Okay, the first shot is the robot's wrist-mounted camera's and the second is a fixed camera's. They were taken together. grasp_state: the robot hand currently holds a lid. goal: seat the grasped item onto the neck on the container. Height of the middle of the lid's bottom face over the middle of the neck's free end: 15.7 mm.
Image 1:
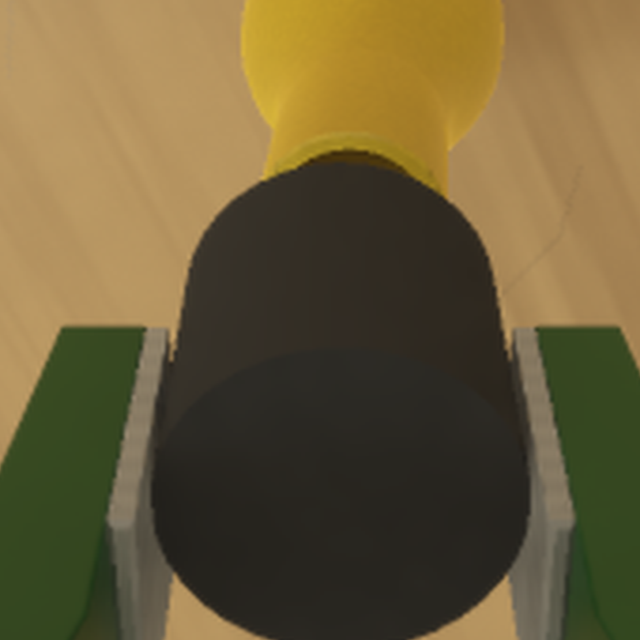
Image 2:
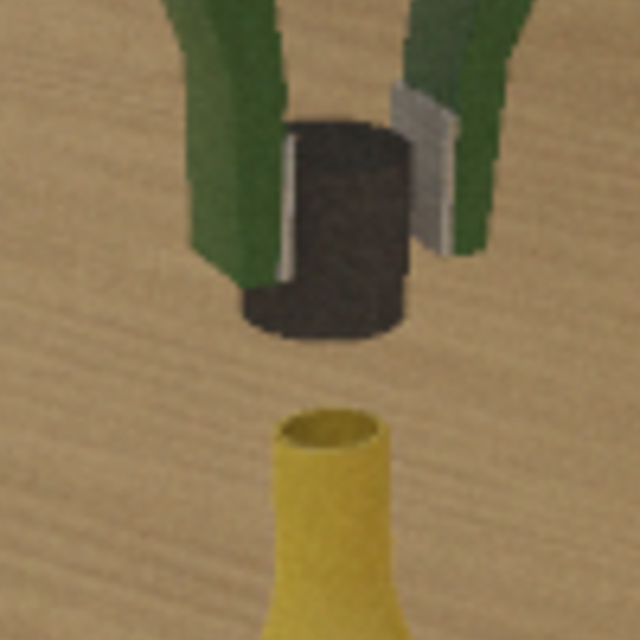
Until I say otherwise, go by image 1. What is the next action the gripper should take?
Tilt the lid's tail end 3° to the left, pivoting on its leading end. Shift the lid 2 mm further from the camera. Then guide it straight on.
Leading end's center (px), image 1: [340, 300]
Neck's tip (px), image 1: [351, 222]
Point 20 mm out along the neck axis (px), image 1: [336, 350]
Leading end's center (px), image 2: [322, 313]
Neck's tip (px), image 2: [330, 428]
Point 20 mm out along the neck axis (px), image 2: [327, 286]
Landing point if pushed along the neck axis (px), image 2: [325, 424]
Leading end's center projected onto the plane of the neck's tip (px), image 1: [351, 204]
